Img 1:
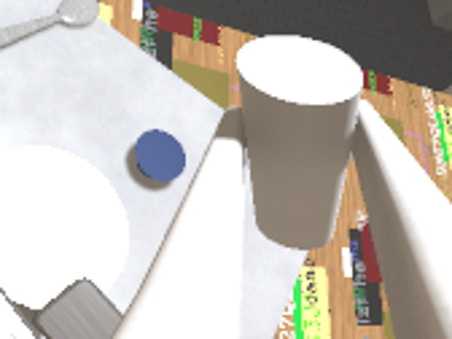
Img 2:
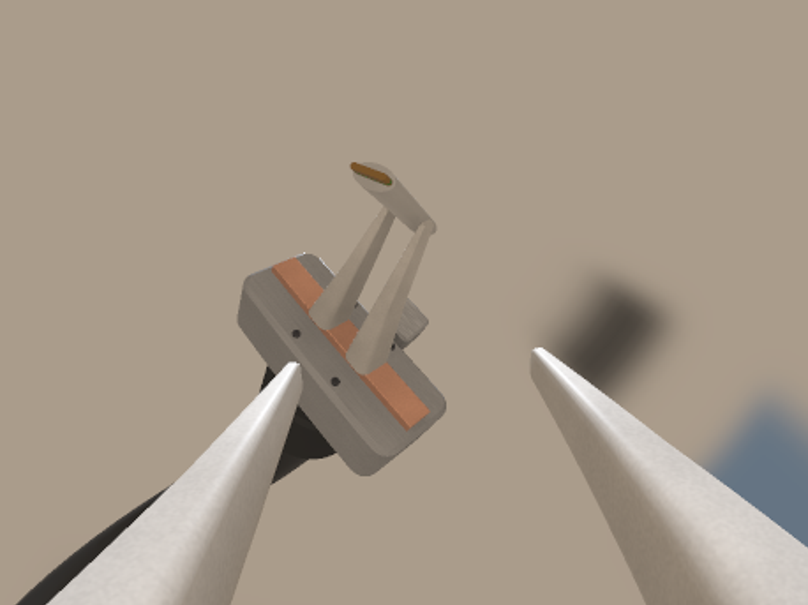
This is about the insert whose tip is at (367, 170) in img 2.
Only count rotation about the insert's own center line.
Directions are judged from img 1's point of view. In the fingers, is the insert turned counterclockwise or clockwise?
Clockwise
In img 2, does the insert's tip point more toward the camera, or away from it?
Toward
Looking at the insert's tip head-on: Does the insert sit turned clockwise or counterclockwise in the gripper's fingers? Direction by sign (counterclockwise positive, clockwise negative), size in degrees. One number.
19.1
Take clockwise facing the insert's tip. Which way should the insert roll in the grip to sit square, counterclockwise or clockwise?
Clockwise
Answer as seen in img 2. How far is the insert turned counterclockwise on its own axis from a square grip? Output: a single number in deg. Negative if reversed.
19.1
